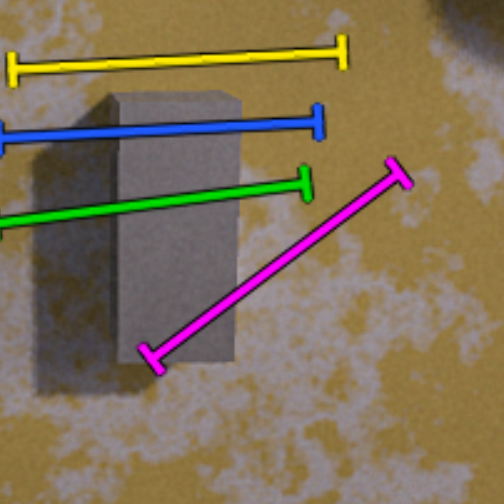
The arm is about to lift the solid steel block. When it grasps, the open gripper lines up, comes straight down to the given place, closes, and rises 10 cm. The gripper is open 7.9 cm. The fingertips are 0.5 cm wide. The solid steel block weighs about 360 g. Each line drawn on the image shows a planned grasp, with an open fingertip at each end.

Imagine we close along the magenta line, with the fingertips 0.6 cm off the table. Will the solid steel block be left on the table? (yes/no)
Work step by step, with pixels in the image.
Open fingertips: [151, 359] and [399, 173]
Way in: clear.
The fingers overlap it by 2.0 cm from their tips.
They meet a corner or a slope.
That's too steep for friction to hold.
Answer: yes
